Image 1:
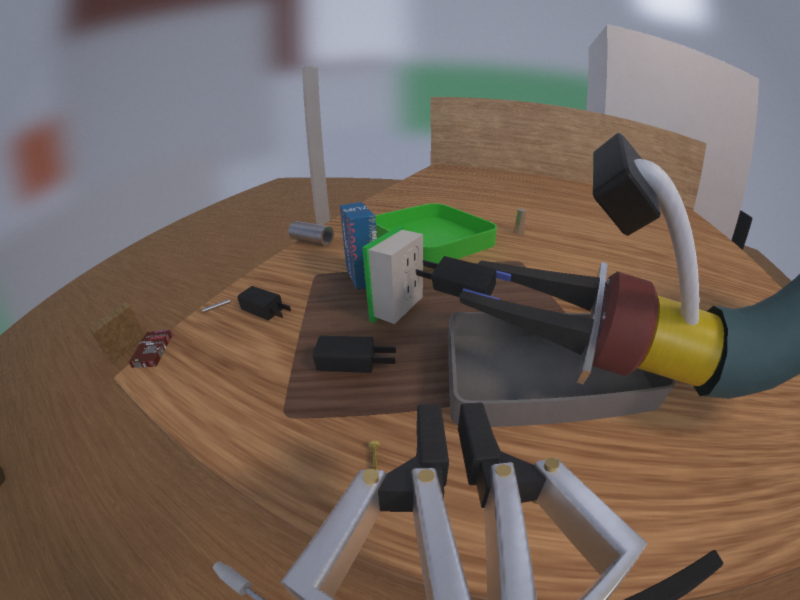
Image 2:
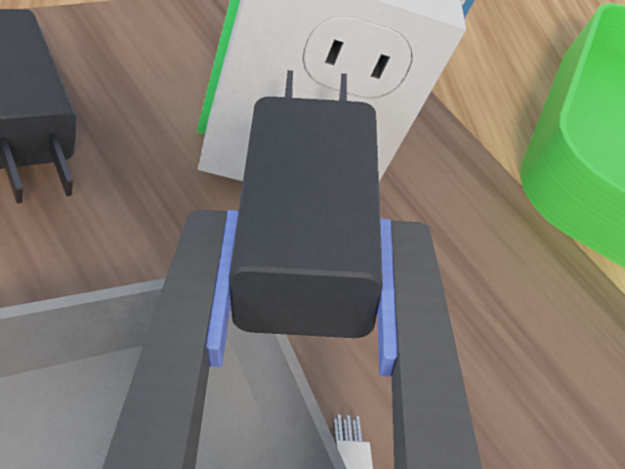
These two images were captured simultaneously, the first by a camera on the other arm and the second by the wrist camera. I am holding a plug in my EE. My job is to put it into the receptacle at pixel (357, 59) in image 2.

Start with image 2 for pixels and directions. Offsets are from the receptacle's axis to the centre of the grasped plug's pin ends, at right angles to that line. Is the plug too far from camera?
No

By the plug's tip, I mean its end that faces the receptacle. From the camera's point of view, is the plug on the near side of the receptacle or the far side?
The near side.

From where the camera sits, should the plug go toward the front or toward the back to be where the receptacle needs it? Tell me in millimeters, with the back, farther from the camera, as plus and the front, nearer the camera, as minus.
+3.7 mm

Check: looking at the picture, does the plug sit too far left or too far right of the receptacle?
Too far left

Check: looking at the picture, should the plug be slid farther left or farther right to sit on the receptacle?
Farther right

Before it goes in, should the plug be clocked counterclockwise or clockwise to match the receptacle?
clockwise

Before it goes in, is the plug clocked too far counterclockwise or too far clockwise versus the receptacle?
counterclockwise

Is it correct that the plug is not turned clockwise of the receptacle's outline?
Yes
